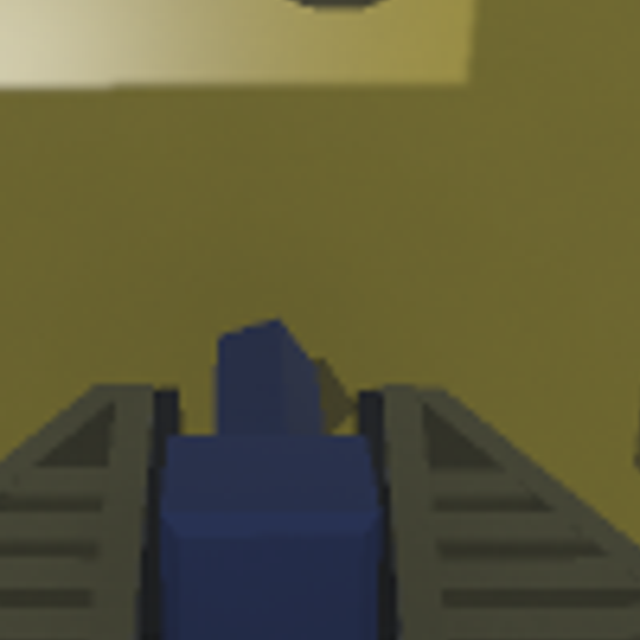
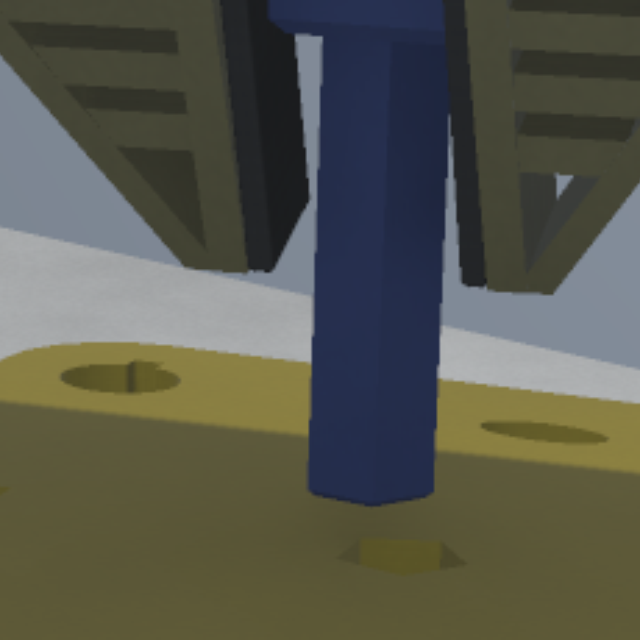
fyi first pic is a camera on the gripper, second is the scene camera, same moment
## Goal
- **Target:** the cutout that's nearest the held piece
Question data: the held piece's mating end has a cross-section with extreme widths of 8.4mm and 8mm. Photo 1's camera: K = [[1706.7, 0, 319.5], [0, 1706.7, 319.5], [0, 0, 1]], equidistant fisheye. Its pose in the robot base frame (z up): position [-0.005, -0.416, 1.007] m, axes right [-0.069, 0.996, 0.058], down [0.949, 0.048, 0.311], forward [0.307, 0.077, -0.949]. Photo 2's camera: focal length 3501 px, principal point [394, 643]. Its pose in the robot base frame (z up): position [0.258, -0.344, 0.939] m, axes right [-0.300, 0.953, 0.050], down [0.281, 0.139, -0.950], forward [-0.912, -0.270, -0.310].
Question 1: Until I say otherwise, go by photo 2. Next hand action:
Twist the held piece 3 deg clockwise, as seen from its back end. Shift the held piece 2.4 mm right and 5.3 mm toward the camera. Then guide it straight in.
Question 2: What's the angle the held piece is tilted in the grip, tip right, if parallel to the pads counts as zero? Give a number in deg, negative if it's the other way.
-1
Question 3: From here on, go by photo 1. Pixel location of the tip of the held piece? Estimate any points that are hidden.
[261, 364]
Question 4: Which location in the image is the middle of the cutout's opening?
[303, 405]
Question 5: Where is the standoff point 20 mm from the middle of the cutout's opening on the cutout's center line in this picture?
[316, 503]
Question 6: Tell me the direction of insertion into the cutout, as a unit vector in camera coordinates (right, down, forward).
[-0.06, -0.31, 0.95]
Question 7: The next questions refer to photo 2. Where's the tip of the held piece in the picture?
[368, 492]
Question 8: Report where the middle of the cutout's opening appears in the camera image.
[401, 555]
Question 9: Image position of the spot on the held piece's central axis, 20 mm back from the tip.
[380, 195]
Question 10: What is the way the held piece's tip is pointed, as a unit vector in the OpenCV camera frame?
[-0.04, 0.96, 0.29]
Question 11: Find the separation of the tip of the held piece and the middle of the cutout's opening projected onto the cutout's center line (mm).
2.7
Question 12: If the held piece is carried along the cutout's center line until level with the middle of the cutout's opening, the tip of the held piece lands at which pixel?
[366, 531]
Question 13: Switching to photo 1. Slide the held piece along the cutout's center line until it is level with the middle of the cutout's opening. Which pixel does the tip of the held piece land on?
[260, 353]
